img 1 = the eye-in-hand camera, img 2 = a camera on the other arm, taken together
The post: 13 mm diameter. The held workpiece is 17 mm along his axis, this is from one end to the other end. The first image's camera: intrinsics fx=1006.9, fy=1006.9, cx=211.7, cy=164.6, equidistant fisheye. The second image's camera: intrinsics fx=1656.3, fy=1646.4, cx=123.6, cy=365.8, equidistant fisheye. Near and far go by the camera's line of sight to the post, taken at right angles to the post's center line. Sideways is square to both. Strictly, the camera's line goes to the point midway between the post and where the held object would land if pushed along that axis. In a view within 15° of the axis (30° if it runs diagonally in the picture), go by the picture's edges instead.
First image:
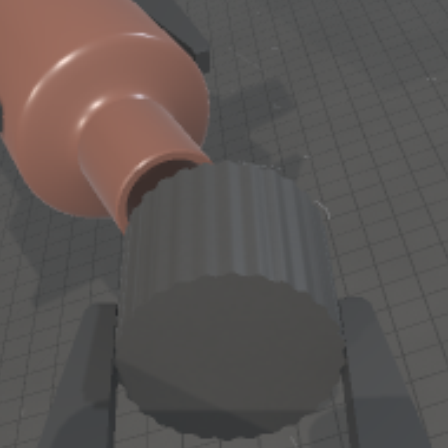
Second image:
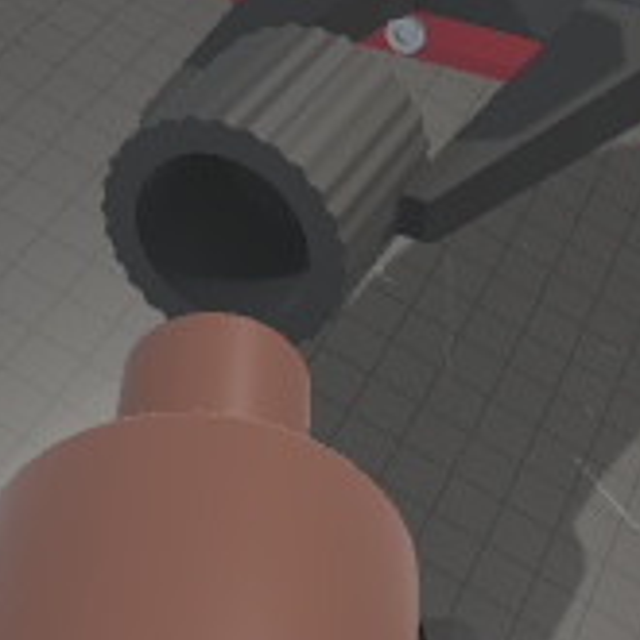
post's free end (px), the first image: (169, 200)
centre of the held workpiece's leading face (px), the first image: (225, 246)
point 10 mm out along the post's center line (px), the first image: (206, 247)
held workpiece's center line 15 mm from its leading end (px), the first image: (229, 347)
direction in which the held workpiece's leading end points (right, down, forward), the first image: [-0.01, -0.54, 0.84]
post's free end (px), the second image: (215, 384)
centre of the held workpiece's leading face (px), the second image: (220, 239)
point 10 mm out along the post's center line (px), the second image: (223, 297)
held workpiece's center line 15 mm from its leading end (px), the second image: (304, 148)
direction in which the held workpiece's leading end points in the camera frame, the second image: [-0.50, 0.55, -0.67]
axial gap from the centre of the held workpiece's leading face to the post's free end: 14 mm
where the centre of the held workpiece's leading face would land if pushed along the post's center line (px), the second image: (208, 355)
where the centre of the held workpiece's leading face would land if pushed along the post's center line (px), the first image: (173, 180)

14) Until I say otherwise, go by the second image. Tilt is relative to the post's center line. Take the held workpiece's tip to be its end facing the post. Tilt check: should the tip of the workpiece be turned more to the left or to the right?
right

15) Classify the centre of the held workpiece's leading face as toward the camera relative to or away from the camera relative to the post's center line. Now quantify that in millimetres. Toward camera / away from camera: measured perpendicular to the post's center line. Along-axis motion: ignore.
toward, 2 mm

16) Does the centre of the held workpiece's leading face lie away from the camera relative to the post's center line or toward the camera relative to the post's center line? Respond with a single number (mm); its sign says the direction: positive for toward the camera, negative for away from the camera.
2
